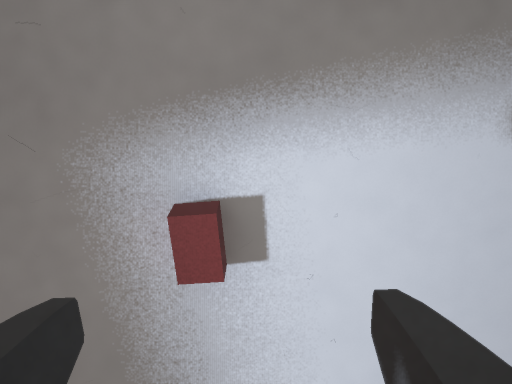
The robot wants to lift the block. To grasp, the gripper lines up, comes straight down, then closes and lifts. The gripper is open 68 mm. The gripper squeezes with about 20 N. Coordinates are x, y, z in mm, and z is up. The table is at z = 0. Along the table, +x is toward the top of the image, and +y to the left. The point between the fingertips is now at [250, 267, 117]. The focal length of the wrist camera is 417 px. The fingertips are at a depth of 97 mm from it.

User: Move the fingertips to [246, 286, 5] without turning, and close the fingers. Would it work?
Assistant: No.

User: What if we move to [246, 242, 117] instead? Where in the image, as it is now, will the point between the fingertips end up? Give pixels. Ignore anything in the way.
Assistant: [332, 329]
